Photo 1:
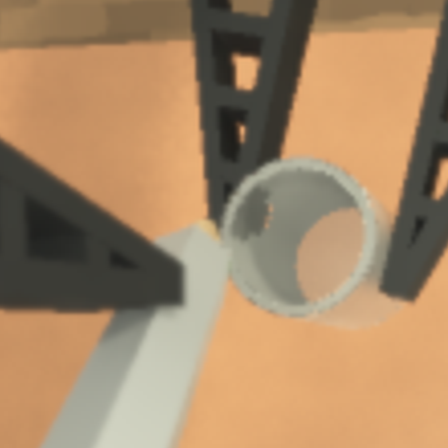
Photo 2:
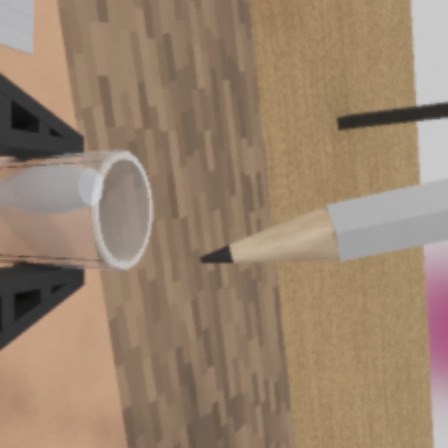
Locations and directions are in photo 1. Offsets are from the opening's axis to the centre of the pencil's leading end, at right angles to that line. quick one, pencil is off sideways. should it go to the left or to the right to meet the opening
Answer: to the right
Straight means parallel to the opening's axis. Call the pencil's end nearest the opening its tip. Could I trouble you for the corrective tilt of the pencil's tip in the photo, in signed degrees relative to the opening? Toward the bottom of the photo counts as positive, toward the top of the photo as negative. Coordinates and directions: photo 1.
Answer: +21°
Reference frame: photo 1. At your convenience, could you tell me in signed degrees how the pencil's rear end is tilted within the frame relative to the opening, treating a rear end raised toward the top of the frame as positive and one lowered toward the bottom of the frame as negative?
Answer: -21°
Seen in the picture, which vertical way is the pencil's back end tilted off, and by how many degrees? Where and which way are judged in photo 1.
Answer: Down, 21°
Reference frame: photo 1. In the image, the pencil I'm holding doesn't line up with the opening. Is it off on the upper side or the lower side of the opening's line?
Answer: upper
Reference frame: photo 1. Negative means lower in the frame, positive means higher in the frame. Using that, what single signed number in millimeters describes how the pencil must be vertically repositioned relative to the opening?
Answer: -1 mm
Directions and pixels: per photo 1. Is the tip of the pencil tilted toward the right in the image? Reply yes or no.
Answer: no
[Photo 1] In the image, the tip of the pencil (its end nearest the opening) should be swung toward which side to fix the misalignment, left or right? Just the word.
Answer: right
